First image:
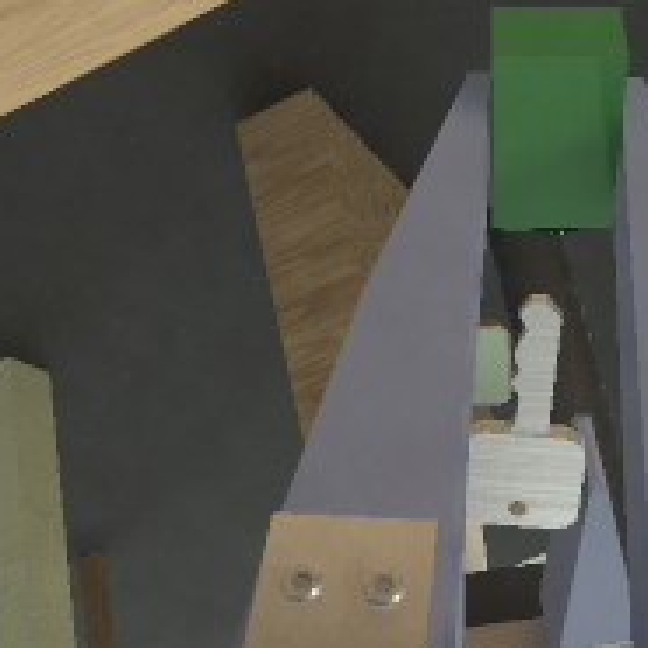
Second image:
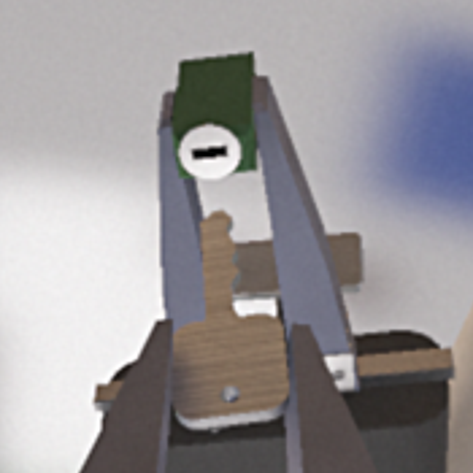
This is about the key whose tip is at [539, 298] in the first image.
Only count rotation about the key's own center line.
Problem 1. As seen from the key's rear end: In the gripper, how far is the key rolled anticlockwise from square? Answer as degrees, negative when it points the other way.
12
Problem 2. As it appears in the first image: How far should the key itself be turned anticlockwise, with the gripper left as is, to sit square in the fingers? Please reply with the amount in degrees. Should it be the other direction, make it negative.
12
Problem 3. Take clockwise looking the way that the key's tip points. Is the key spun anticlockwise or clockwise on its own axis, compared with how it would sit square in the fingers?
anticlockwise
